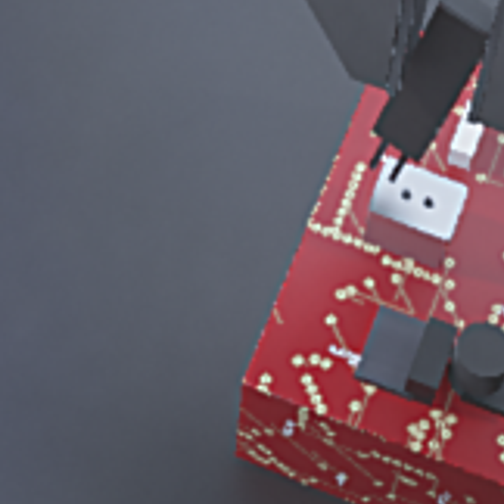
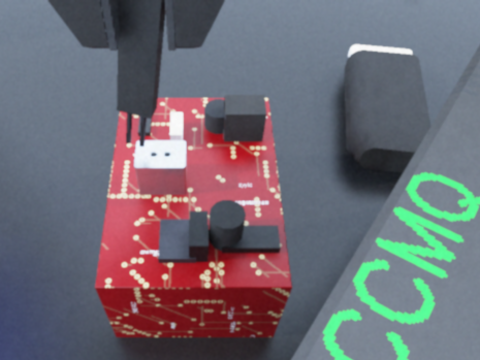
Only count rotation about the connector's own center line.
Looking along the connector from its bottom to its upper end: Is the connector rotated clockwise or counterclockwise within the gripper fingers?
counterclockwise
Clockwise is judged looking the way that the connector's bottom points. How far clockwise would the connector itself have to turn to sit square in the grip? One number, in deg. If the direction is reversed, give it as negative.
-11.2
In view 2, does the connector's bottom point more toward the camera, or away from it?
away
